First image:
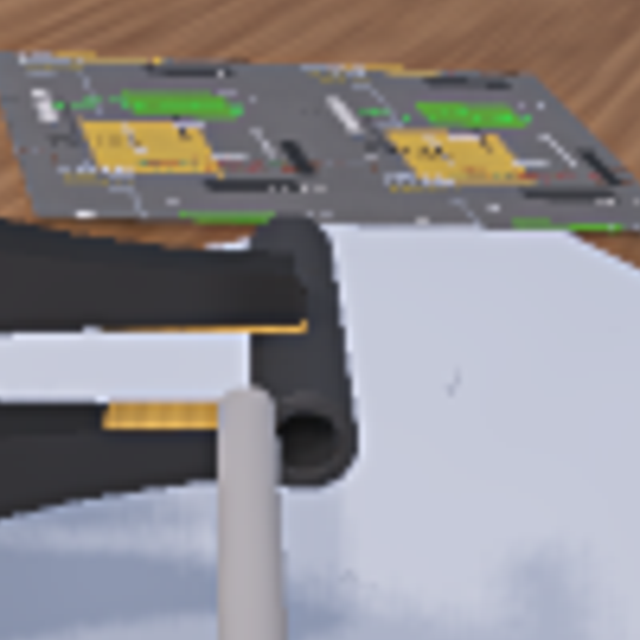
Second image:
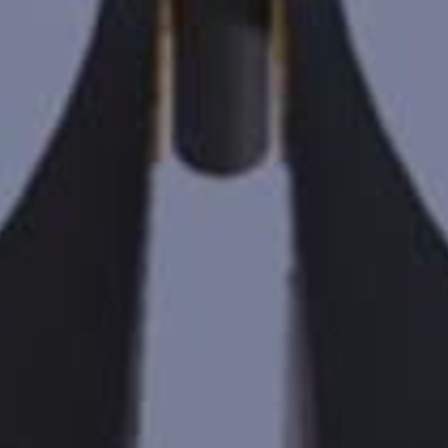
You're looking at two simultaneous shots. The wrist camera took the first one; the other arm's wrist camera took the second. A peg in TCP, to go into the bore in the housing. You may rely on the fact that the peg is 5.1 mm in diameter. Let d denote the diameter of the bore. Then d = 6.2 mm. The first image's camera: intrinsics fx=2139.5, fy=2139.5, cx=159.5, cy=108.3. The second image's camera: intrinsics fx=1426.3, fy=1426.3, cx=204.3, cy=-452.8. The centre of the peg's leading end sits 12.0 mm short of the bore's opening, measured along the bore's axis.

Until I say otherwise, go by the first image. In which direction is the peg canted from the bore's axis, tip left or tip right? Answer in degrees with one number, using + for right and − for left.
0.0

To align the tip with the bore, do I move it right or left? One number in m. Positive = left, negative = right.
-0.0053

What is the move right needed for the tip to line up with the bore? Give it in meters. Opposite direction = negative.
0.0053

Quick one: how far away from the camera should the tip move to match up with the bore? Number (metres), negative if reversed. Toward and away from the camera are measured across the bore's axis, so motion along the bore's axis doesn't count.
0.0094

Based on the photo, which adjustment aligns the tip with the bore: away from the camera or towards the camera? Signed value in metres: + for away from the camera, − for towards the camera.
0.0094
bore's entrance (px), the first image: [306, 444]
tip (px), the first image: [246, 412]
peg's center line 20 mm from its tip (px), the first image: [249, 521]
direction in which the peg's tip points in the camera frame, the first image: [0.03, -0.30, 0.95]
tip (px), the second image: [310, 279]
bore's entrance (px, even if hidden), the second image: [220, 144]
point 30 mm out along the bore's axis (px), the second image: [220, 363]
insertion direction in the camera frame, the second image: [0.00, -0.94, -0.33]
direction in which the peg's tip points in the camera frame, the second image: [0.00, -0.94, -0.33]
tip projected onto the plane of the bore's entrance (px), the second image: [313, 185]
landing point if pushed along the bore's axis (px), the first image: [245, 356]
